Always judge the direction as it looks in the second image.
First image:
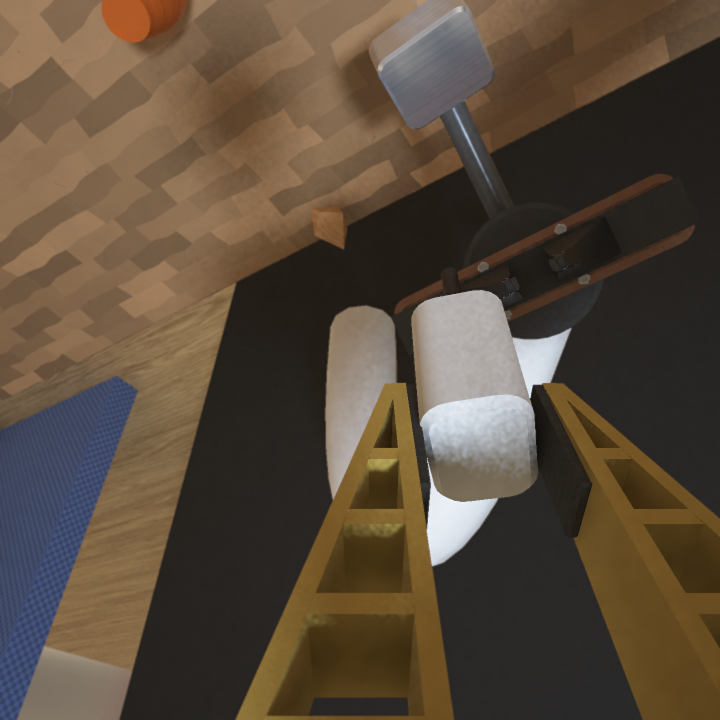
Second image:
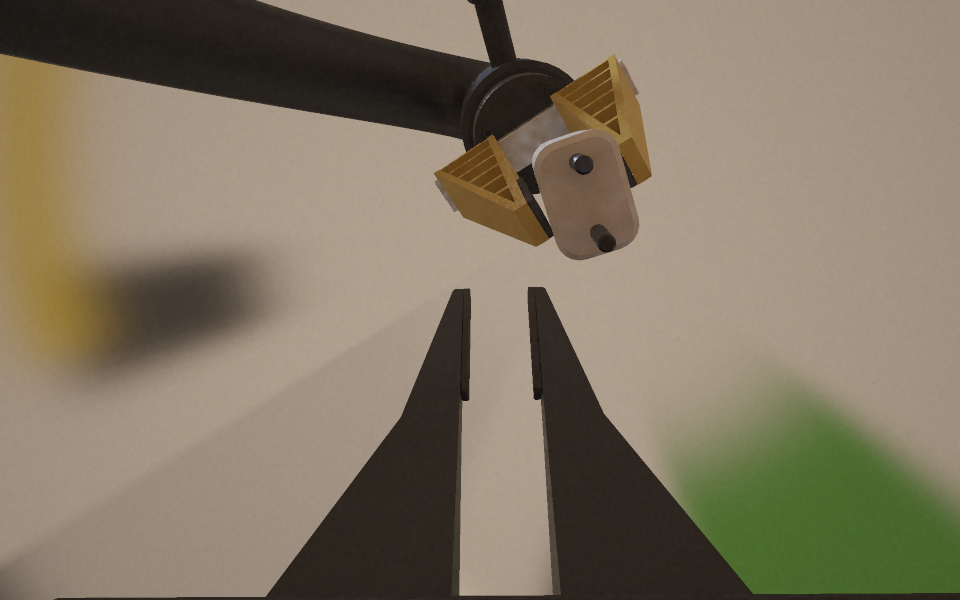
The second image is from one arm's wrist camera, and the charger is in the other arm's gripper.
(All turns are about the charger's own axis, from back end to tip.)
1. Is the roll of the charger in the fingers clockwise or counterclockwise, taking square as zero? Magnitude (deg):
13.7° clockwise

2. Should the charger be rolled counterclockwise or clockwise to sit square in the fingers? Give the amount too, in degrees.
13.7° counterclockwise
